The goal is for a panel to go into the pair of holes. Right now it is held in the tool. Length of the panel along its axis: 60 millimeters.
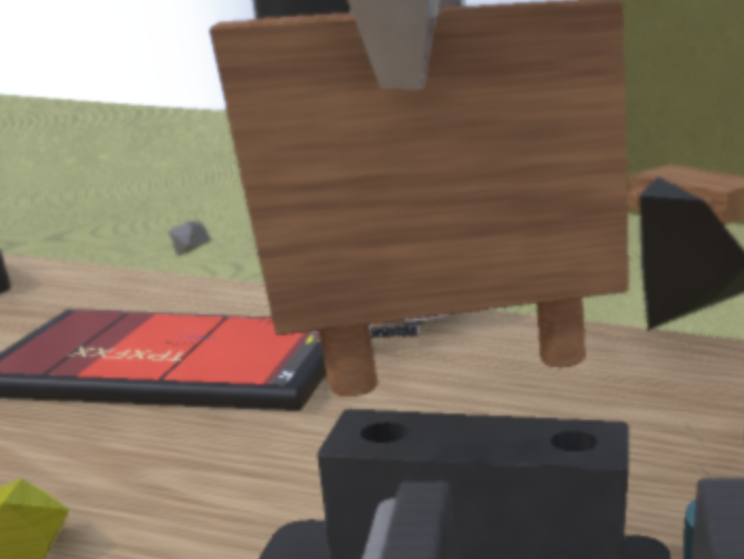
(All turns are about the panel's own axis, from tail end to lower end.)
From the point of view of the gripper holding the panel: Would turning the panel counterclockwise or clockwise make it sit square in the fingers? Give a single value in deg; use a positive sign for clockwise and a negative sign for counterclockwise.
17

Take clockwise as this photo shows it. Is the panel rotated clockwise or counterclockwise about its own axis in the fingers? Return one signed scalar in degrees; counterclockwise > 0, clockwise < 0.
17

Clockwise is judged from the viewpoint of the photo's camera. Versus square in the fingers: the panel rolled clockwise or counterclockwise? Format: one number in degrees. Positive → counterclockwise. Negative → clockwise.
17
